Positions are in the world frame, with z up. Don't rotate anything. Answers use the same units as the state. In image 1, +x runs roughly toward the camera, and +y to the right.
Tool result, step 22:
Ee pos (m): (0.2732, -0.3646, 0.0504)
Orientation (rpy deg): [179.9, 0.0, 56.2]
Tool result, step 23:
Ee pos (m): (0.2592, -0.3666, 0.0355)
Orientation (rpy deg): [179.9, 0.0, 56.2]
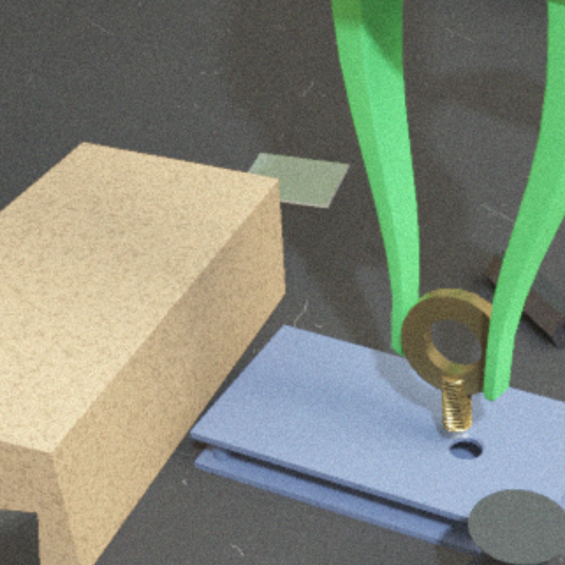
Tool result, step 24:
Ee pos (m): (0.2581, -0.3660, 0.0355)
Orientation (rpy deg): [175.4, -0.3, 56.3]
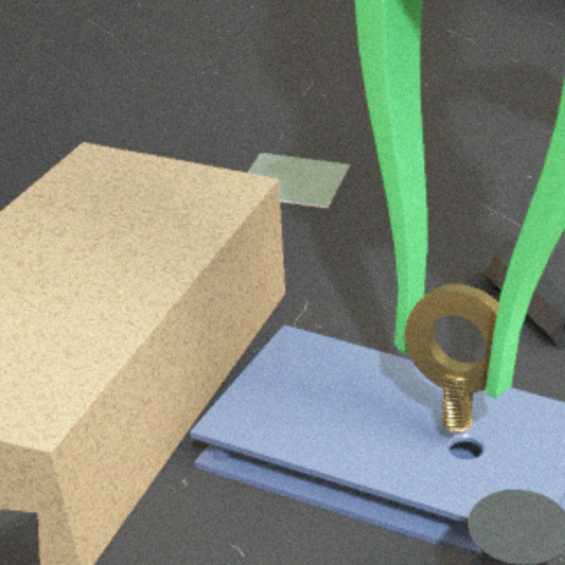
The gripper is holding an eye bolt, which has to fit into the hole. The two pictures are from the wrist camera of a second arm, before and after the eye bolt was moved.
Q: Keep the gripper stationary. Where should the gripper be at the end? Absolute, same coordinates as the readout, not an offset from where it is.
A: (0.2581, -0.3660, 0.0355)

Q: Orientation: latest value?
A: [175.4, -0.3, 56.3]
